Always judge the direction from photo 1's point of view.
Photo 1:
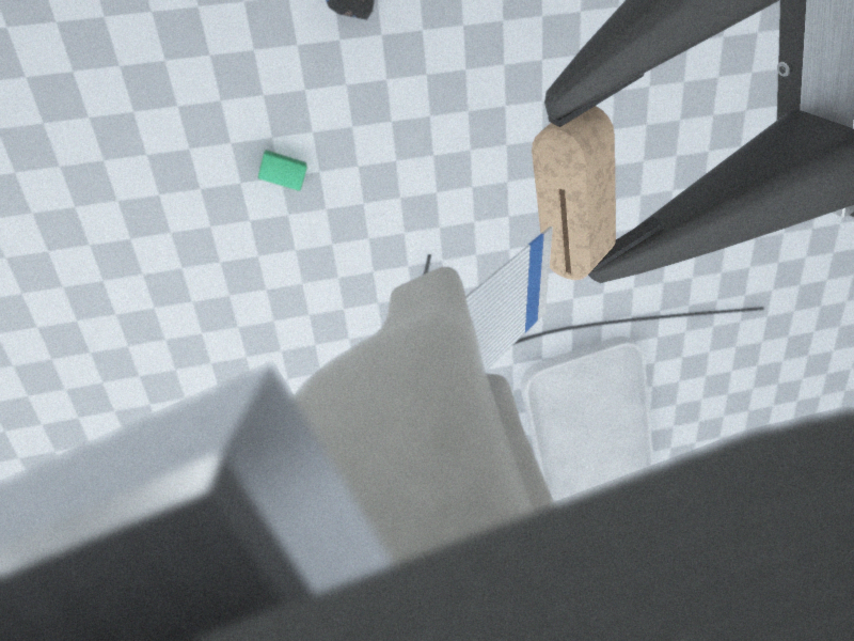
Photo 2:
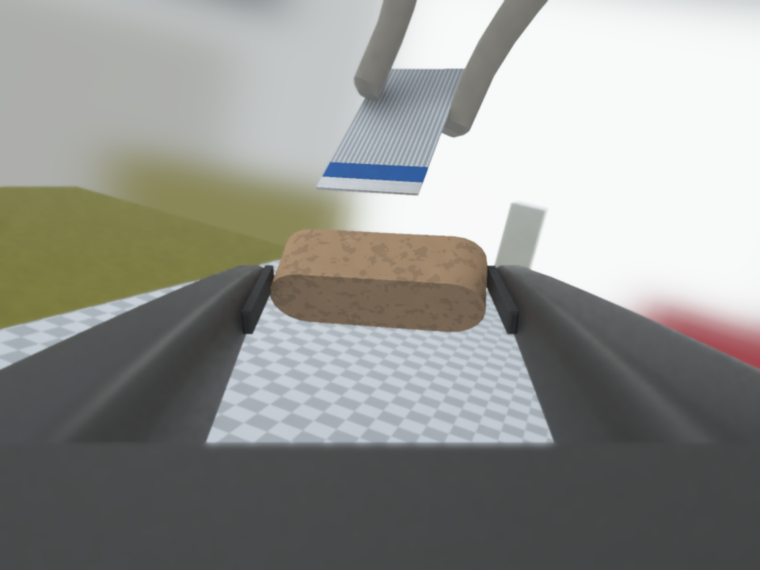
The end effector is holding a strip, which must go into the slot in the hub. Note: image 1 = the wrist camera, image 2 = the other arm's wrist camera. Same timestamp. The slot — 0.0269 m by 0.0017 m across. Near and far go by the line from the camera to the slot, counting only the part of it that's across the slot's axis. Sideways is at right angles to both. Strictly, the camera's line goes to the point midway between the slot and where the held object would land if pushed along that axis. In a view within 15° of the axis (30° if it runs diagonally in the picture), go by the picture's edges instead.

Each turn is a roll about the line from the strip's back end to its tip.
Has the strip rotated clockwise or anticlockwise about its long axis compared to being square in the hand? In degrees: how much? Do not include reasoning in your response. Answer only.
clockwise, 28°
